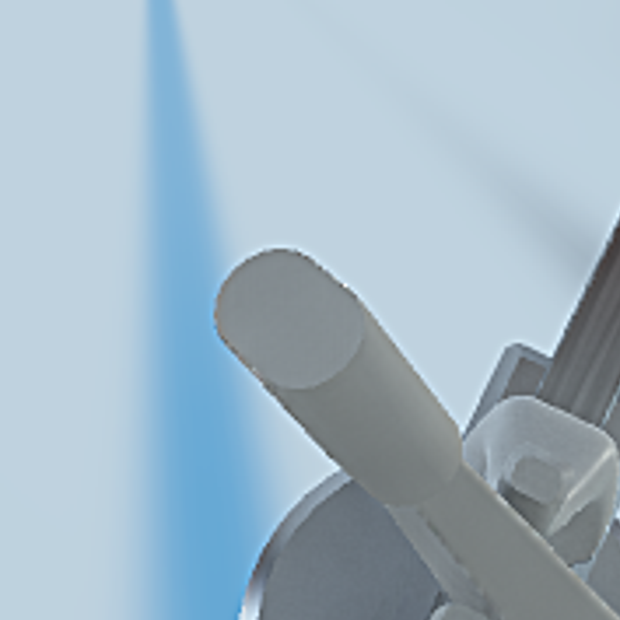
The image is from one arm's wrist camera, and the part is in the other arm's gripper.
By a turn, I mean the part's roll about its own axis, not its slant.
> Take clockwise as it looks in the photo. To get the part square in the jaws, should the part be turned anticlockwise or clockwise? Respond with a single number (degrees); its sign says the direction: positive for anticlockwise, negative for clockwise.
19
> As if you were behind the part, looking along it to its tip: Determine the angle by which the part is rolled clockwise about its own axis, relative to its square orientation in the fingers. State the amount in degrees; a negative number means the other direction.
-19
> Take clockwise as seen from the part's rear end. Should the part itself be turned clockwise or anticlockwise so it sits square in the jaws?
Clockwise
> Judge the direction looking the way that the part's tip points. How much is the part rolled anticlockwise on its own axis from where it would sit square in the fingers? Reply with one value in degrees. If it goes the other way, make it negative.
19
